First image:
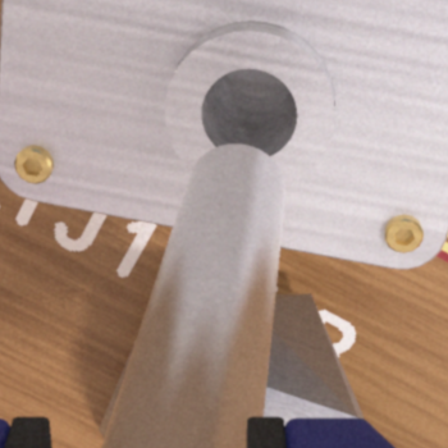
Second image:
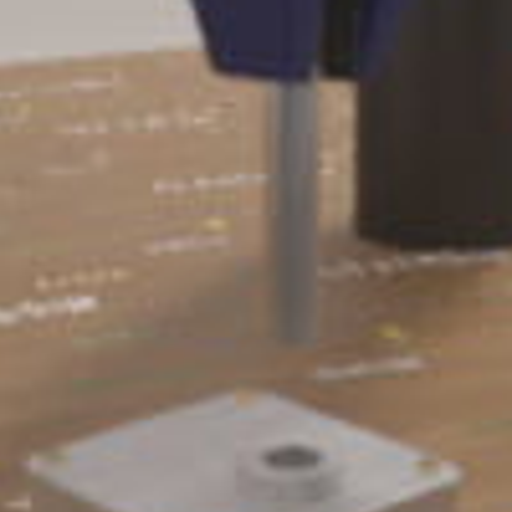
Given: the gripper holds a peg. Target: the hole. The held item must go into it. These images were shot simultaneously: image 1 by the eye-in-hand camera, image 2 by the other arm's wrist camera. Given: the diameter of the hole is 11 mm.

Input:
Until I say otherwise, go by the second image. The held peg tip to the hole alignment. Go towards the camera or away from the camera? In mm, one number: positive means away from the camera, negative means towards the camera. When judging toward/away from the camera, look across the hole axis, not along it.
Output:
-0.5
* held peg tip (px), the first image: (236, 189)
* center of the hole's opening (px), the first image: (249, 115)
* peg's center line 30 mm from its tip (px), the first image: (199, 365)
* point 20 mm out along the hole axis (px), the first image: (234, 184)
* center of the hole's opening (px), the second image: (292, 457)
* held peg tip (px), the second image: (291, 336)
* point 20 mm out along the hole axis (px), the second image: (291, 349)
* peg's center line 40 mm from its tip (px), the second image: (292, 104)
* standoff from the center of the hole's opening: 22.0 mm
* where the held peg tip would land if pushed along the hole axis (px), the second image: (292, 456)
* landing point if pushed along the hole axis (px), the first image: (252, 113)
